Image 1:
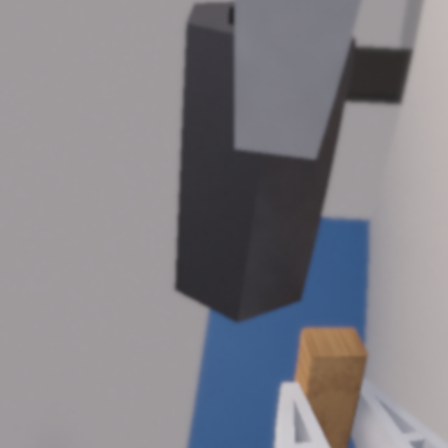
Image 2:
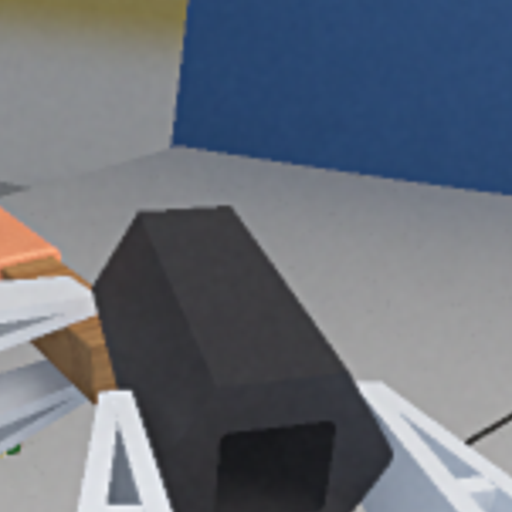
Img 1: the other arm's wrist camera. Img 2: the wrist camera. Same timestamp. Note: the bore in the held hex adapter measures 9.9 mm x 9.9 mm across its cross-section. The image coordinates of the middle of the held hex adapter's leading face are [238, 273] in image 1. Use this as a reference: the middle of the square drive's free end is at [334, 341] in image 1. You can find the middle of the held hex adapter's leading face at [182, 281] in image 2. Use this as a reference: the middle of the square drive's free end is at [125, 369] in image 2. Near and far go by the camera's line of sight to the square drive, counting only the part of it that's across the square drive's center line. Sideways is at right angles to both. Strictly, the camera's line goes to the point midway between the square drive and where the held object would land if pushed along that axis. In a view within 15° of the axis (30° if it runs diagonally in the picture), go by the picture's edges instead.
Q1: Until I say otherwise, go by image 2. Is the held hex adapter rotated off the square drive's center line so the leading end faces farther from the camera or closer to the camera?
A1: Farther
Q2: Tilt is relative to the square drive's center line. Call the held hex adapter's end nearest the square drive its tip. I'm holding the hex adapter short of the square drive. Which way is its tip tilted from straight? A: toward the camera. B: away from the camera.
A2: B
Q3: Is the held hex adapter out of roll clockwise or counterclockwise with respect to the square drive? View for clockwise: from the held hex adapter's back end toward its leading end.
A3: Clockwise
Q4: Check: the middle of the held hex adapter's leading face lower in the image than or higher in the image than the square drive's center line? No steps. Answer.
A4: Higher
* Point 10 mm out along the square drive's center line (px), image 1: [342, 285]
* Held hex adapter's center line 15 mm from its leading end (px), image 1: [249, 193]
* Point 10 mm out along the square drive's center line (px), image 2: [162, 400]
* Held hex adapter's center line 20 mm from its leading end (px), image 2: [220, 362]
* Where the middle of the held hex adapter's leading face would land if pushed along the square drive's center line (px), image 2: [139, 254]
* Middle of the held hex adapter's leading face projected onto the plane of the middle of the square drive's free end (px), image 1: [234, 332]
